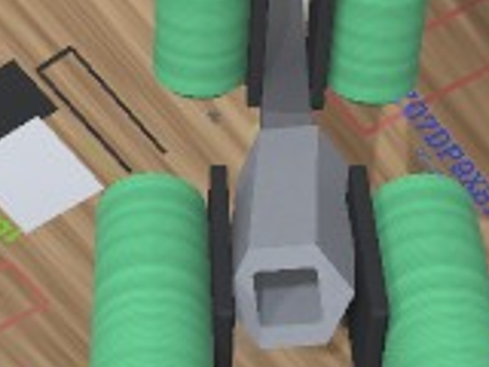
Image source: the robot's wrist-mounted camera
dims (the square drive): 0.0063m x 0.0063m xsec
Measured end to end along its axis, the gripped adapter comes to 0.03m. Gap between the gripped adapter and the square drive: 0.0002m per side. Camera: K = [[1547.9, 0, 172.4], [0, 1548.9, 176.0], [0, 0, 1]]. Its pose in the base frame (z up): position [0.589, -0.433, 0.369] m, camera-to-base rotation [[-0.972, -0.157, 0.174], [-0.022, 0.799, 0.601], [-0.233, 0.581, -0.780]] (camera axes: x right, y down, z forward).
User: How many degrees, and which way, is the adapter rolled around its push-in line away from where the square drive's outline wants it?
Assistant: 10° counterclockwise.

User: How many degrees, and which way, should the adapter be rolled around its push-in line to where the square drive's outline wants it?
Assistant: 10° clockwise.
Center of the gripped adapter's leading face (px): (294, 171)

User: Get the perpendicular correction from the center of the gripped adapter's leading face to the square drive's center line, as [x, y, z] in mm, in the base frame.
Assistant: [0.2, 4.6, 0.2]
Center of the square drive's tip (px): (286, 133)

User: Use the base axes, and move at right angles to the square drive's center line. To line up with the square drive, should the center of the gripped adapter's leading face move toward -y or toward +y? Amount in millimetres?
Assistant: +y, 4.6 mm
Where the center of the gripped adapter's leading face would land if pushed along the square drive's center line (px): (289, 103)

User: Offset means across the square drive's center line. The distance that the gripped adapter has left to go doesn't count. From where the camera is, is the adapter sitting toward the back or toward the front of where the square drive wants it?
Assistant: front

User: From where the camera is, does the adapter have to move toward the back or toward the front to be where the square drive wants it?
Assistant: back
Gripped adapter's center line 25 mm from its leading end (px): (289, 274)

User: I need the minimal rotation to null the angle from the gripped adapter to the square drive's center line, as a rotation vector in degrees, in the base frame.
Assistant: [-8, -4, -2]

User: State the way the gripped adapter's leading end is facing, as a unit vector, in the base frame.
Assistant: [0.14, 0.18, -0.97]

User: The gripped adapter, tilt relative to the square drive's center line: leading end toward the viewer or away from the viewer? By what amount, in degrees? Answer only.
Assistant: Away, 9°

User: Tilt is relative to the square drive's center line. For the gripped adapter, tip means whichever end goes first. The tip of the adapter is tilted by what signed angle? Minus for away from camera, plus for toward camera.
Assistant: -9°
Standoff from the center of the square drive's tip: 15.3 mm
